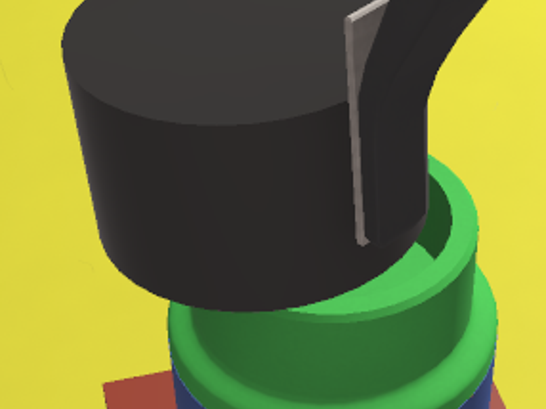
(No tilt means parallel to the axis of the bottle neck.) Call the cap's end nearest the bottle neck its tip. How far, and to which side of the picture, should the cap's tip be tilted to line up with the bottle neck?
3° to the left
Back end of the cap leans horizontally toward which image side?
Left
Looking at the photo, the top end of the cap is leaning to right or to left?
left
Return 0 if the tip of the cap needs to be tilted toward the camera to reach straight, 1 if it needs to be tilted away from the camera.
1
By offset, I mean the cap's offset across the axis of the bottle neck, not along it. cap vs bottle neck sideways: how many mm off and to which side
10 mm, left
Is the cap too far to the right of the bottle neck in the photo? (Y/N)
N
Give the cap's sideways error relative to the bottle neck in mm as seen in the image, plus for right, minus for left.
-10 mm
